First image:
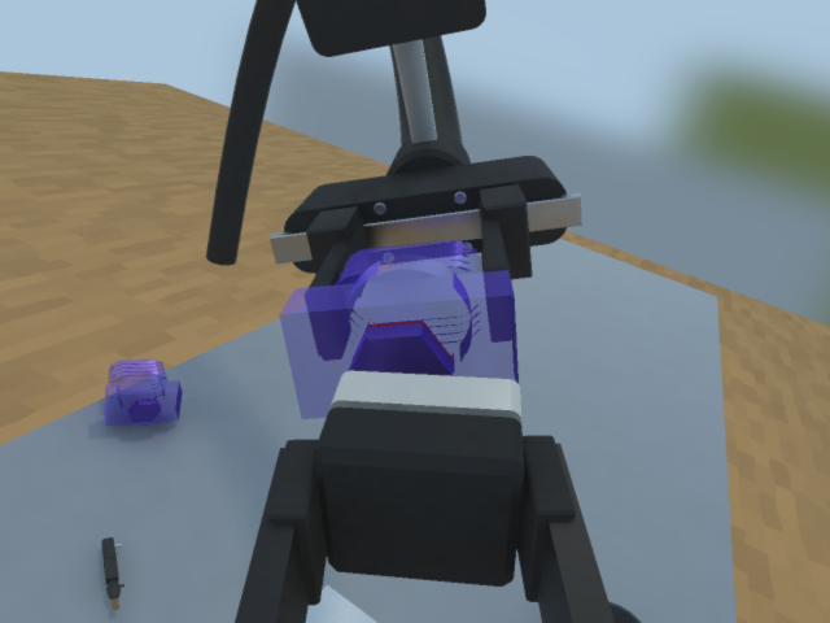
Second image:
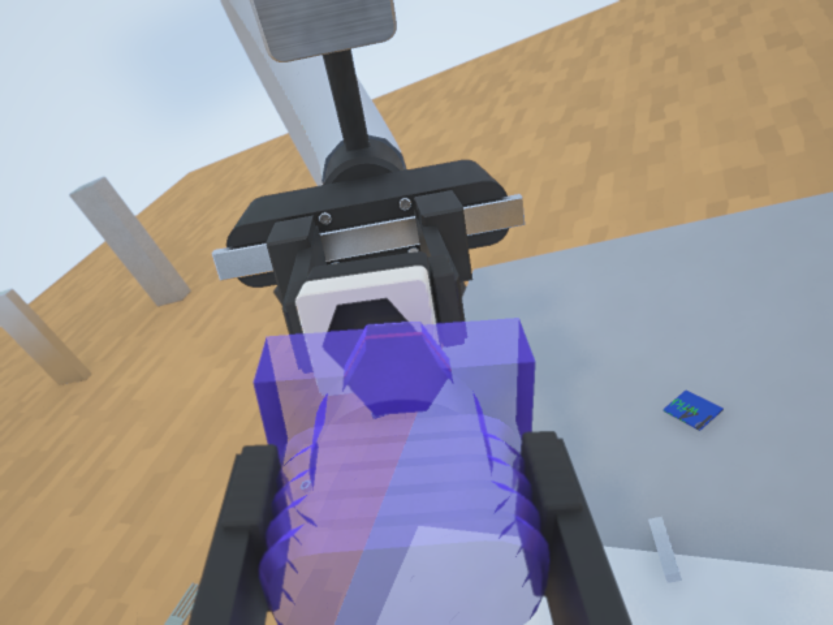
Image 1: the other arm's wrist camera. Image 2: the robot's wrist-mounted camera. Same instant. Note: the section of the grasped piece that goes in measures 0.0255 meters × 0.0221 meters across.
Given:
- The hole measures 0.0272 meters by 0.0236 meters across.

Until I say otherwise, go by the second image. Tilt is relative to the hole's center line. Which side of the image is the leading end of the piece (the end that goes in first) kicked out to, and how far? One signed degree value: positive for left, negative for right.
5.6°
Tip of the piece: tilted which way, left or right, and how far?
5.6° to the left
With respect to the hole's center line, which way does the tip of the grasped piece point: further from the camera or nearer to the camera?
Nearer
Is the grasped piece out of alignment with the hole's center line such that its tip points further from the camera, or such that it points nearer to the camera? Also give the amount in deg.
5.3° nearer
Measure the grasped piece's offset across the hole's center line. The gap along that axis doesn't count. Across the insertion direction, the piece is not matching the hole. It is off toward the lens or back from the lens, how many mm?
Toward the lens, 4.6 mm.
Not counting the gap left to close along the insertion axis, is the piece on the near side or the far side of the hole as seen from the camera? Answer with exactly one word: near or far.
near
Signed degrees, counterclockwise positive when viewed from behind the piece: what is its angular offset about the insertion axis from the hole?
-5.9
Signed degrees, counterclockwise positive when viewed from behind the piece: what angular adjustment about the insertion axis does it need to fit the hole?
+5.9
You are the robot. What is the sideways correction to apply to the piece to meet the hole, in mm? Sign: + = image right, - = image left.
-7.5 mm
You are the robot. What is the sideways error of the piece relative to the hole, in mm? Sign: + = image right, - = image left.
+7.5 mm
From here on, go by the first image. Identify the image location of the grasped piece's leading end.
(399,378)
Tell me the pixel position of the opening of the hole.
(429,435)
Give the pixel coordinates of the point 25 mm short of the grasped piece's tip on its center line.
(406,332)
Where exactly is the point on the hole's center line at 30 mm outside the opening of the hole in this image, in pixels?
(440,354)
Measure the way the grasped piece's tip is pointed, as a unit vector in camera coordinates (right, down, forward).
[-0.06, 0.40, -0.91]
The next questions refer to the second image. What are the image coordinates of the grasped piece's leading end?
(396,359)
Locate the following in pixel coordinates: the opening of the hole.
(370,340)
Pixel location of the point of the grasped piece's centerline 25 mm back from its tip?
(399,427)
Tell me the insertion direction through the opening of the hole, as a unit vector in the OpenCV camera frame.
[0.04, -0.41, 0.91]
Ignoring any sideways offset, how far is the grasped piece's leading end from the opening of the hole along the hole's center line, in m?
0.0166 m
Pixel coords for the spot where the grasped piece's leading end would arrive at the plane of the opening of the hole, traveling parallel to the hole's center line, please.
(400,330)
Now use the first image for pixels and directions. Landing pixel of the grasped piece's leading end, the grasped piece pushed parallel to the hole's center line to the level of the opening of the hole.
(388,425)
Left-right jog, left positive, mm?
-8.8 mm
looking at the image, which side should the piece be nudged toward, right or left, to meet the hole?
right
